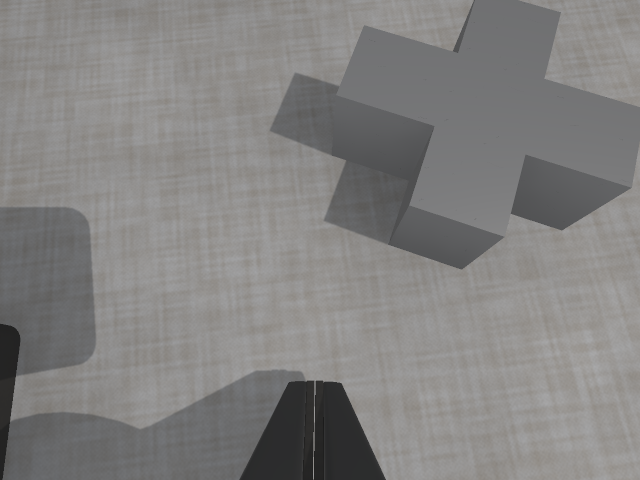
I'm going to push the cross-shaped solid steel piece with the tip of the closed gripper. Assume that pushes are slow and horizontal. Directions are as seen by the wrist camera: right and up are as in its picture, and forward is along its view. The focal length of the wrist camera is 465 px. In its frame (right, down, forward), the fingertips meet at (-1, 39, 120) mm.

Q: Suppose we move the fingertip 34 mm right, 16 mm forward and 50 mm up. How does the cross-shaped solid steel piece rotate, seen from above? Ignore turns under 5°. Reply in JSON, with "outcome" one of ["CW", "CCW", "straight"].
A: {"outcome": "straight"}

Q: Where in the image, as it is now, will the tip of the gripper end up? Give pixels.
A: (431, 199)

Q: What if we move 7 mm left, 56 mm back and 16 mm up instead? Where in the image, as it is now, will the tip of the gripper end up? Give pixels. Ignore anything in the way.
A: (260, 402)
